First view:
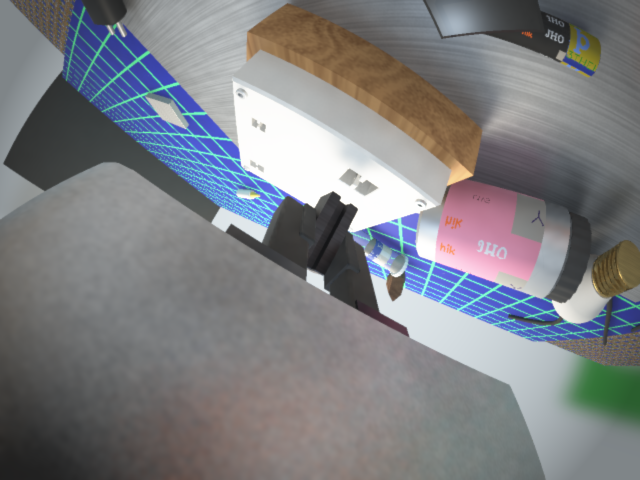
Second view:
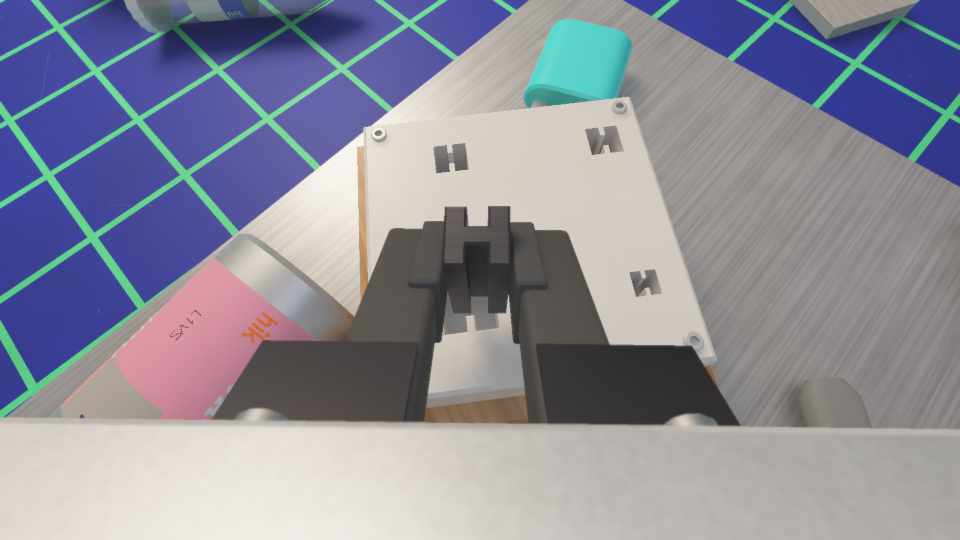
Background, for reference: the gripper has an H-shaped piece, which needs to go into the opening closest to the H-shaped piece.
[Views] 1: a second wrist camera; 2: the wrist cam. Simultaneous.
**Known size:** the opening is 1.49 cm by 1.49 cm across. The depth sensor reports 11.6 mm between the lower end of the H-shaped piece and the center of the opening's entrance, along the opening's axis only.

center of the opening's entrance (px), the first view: [357, 183]
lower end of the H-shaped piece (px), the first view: [339, 201]
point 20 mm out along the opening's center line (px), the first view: [336, 222]
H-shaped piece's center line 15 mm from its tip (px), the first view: [322, 232]
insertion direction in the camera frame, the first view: [0.46, -0.87, 0.19]
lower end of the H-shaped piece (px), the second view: [479, 289]
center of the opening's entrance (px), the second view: [468, 305]
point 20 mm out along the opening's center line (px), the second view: [465, 278]
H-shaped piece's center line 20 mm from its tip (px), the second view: [478, 256]
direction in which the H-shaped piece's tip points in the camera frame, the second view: [0.02, 0.40, 0.92]
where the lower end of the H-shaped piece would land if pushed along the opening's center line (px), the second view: [480, 303]
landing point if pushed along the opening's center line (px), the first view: [351, 179]

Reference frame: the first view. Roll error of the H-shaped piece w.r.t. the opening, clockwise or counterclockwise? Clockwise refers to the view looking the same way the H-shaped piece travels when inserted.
clockwise

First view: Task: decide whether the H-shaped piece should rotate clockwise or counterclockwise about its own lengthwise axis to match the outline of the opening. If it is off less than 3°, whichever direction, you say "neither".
counterclockwise

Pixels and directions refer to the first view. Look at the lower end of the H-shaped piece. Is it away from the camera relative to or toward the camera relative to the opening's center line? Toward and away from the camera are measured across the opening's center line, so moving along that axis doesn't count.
toward

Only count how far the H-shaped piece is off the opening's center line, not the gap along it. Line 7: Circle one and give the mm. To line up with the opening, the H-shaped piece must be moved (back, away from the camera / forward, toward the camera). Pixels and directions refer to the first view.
Back, away from the camera, 1 mm

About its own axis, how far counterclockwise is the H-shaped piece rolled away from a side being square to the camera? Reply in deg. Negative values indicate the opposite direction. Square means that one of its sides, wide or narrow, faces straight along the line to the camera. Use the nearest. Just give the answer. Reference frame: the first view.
-18

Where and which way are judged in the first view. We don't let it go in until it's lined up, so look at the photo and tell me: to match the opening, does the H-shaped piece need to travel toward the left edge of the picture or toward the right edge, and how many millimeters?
Toward the right edge, 3 mm

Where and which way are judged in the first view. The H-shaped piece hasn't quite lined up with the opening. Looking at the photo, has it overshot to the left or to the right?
It has overshot to the left.

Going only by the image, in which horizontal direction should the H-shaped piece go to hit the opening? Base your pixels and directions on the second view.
Leftward

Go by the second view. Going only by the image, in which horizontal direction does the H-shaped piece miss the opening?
Rightward
